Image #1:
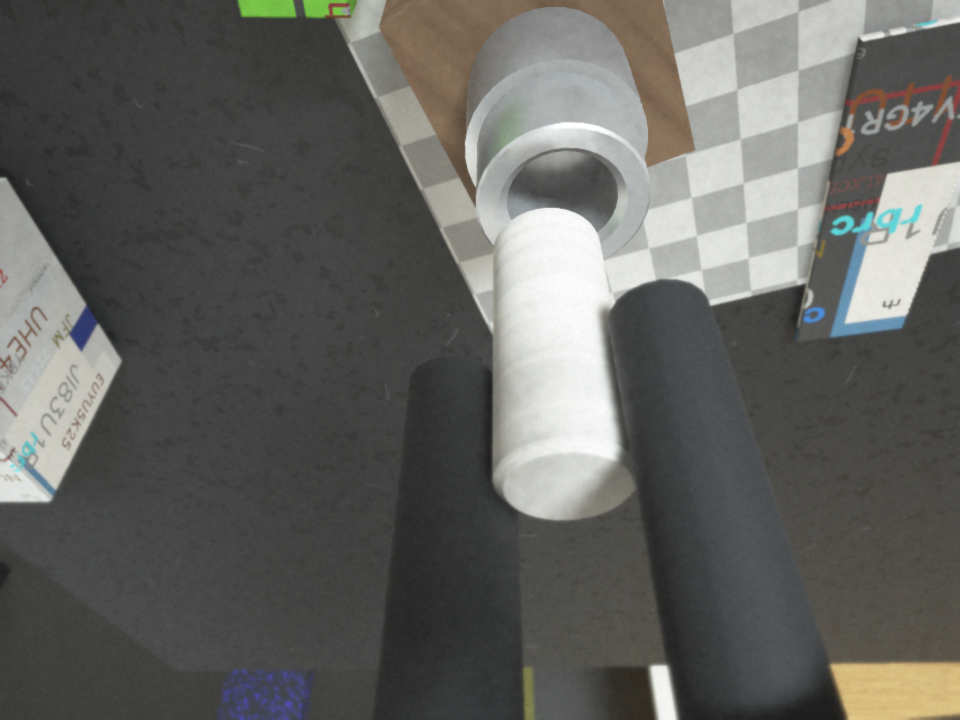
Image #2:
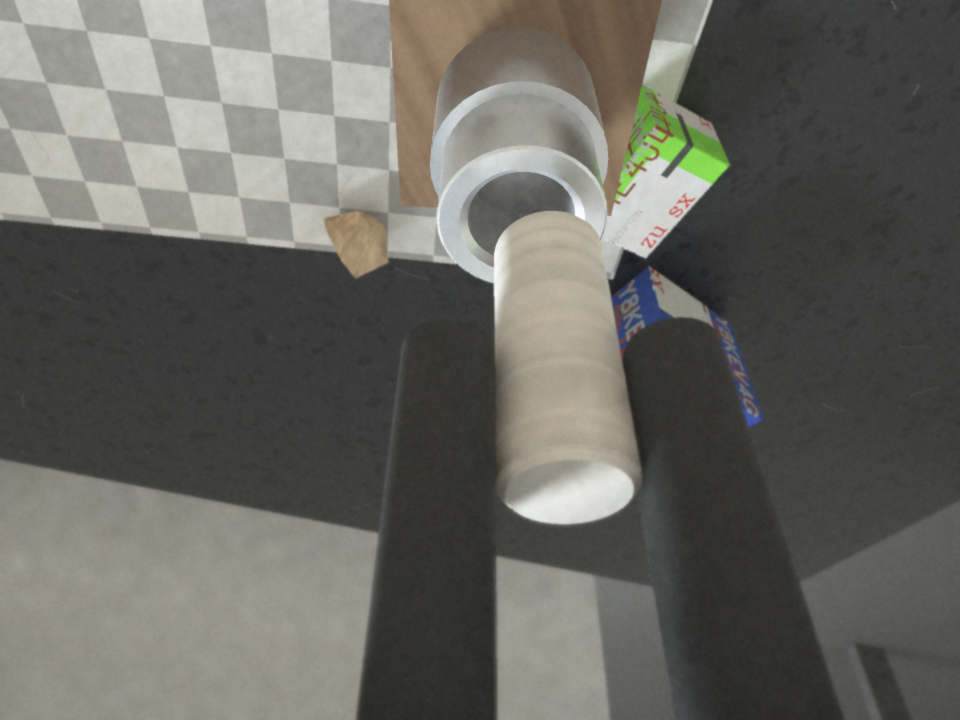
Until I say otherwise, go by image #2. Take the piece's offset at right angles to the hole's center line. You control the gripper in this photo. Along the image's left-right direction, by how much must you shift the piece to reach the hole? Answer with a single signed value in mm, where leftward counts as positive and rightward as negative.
+3.6 mm
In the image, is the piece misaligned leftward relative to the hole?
No
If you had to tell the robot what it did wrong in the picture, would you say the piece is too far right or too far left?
I'd say it's too far right.
